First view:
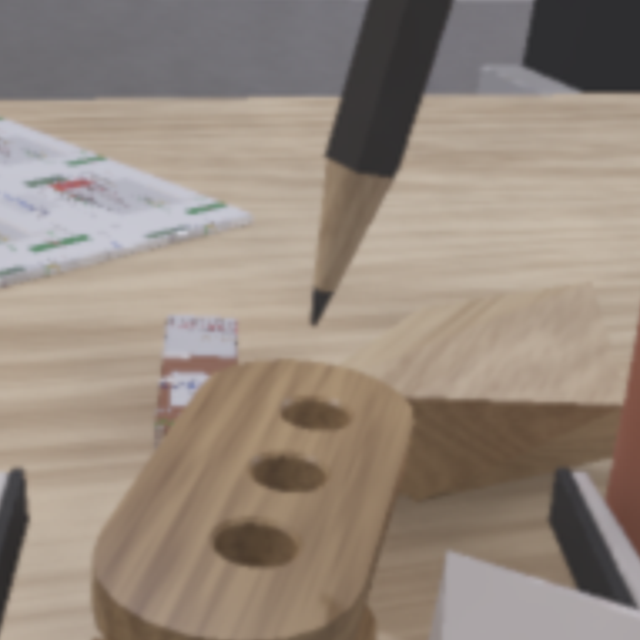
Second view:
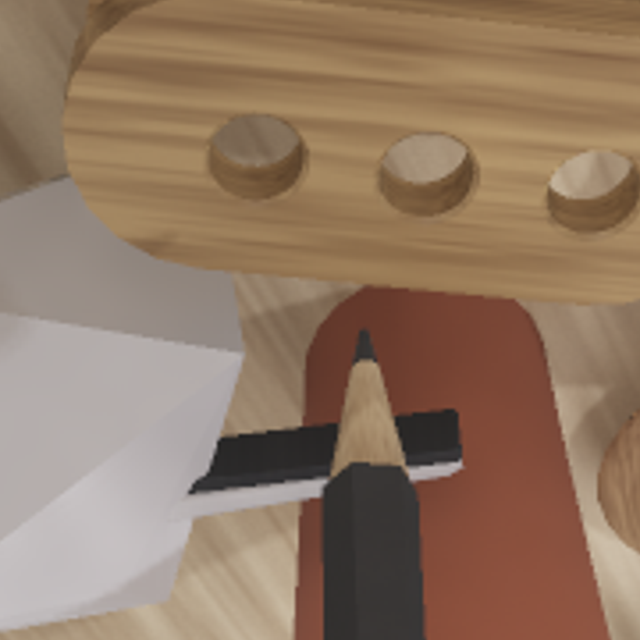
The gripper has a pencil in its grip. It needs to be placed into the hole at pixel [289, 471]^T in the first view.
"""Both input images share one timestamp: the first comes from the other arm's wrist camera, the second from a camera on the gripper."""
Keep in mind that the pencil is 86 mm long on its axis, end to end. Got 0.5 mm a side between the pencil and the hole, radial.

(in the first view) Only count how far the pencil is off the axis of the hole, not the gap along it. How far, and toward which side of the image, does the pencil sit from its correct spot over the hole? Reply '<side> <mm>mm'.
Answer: right 1.0mm
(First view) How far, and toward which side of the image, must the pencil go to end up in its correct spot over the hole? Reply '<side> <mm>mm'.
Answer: left 1.0mm
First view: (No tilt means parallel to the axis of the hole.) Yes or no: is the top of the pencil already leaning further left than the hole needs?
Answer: no
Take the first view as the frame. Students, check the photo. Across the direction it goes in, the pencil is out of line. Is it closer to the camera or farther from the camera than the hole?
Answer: Closer
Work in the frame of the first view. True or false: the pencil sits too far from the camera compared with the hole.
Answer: False
